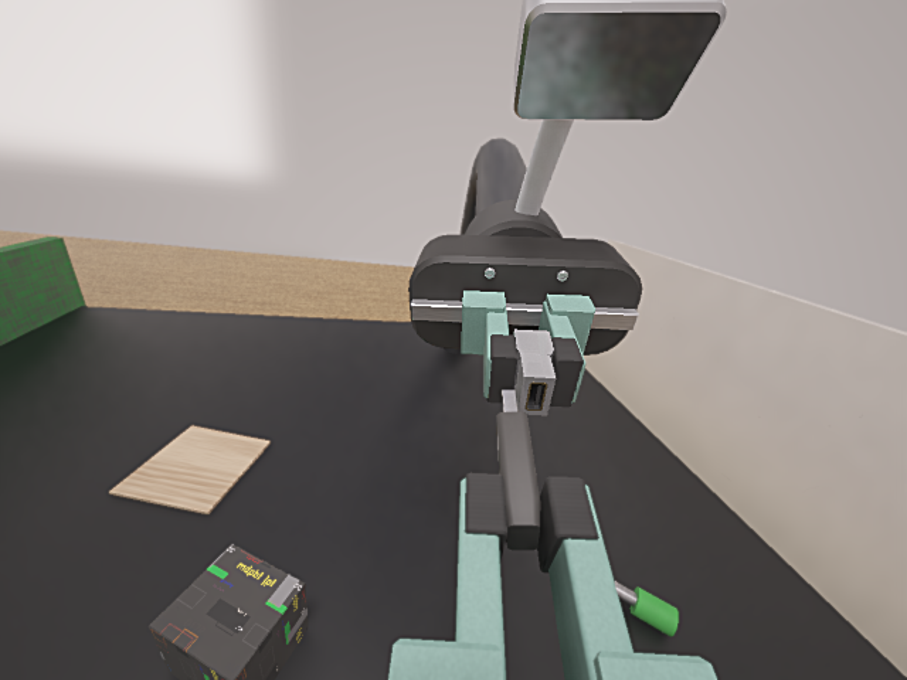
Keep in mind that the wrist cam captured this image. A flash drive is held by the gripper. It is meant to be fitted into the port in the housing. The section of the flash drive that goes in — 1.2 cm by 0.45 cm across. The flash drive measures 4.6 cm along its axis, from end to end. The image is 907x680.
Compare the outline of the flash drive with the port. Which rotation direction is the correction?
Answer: Clockwise

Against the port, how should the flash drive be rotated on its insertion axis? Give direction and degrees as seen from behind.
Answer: Clockwise 6°

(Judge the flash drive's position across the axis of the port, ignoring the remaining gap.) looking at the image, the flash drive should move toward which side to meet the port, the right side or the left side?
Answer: the right side

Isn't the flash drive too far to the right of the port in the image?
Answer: No

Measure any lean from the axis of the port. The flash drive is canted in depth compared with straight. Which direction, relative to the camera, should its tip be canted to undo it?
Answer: Away from the camera

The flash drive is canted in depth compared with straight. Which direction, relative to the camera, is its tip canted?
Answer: Toward the camera

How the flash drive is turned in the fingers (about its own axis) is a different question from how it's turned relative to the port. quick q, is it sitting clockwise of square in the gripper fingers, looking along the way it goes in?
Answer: no

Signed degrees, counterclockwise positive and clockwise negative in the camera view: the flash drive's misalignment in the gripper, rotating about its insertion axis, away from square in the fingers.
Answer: 6°
